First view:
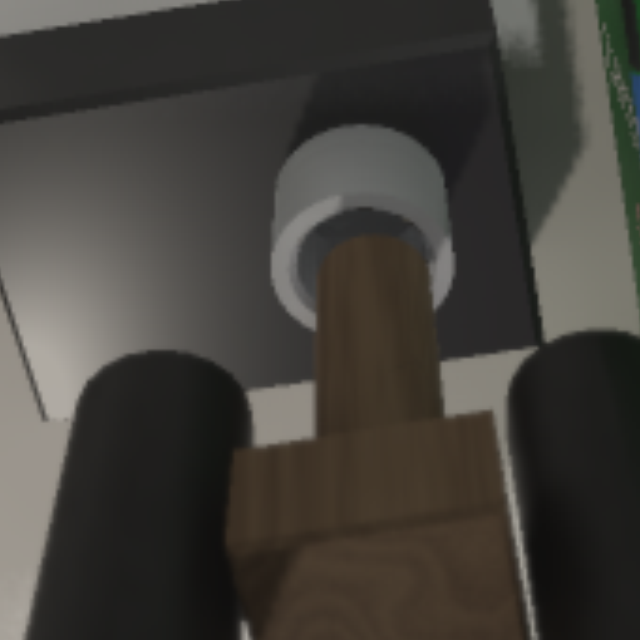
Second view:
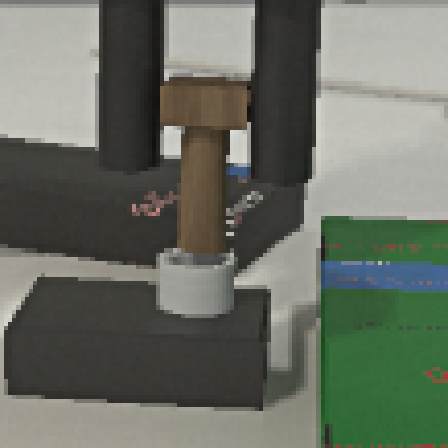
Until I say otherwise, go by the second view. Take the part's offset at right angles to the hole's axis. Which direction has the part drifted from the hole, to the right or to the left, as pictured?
It has drifted to the right.
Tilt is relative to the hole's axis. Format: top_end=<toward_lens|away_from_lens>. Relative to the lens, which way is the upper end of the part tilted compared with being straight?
top_end=away_from_lens
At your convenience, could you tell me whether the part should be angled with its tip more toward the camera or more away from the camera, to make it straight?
Away
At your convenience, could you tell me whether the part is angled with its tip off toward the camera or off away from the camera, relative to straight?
Toward
